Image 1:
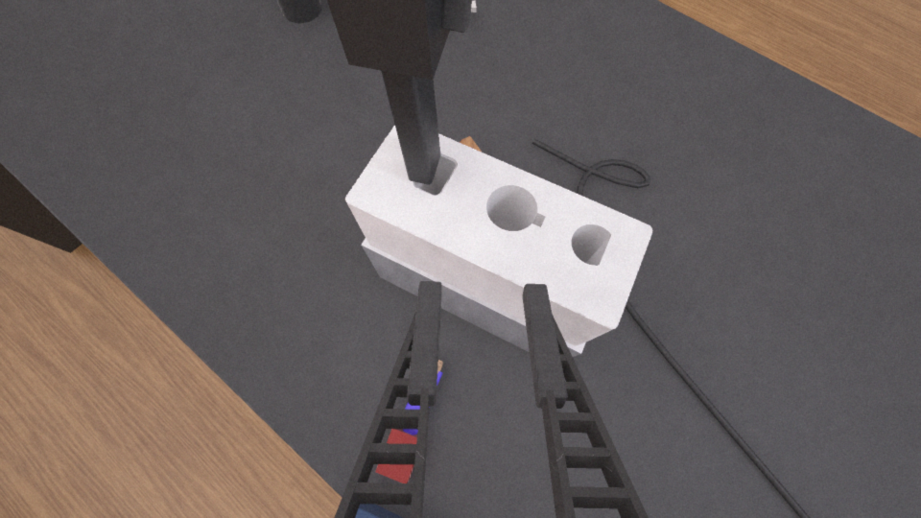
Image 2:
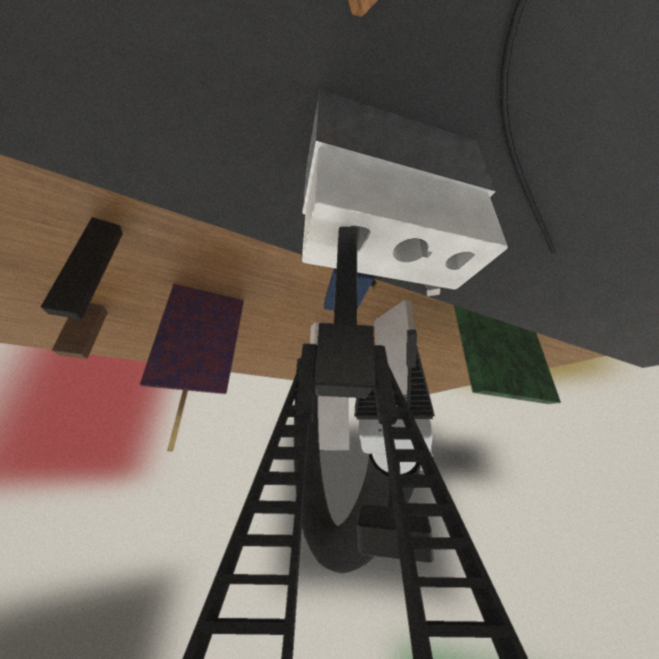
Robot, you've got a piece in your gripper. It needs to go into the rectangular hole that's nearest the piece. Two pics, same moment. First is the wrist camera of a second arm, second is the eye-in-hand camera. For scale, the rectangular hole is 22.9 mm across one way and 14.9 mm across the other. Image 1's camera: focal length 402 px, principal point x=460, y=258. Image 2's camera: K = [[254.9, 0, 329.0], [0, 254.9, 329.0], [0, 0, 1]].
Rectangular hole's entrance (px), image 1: x=435, y=173
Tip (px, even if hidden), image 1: x=424, y=166
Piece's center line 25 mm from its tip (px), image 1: x=419, y=137
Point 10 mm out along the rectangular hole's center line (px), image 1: x=434, y=162
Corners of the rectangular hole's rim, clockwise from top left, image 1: x=433, y=151, x=457, y=162, x=437, y=195, x=412, y=184
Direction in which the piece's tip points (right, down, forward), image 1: [0.02, 0.35, 0.94]
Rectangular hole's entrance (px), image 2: x=355, y=239
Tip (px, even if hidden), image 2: x=347, y=237
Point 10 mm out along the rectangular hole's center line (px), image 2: x=355, y=250
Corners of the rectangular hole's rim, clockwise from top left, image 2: x=350, y=225, x=370, y=230, x=359, y=252, x=341, y=248
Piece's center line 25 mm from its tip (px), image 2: x=346, y=264
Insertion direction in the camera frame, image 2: [0.02, -0.91, 0.42]
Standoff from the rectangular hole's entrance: 0 mm
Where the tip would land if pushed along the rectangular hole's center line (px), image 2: x=347, y=237
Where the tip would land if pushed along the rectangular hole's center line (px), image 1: x=424, y=167

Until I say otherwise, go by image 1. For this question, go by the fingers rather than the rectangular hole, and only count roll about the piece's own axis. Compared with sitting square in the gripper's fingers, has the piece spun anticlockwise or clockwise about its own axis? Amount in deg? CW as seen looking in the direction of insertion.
0.0°

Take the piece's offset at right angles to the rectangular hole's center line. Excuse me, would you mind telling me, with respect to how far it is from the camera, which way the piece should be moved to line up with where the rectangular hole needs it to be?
Nearer the camera

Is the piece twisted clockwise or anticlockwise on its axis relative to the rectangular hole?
Anticlockwise

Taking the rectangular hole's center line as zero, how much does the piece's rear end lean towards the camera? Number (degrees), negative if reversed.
-1.0

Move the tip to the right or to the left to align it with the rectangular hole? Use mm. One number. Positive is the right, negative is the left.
5

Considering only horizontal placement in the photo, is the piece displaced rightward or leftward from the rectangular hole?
It's displaced leftward.

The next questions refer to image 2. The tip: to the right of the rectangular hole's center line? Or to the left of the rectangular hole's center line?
Left
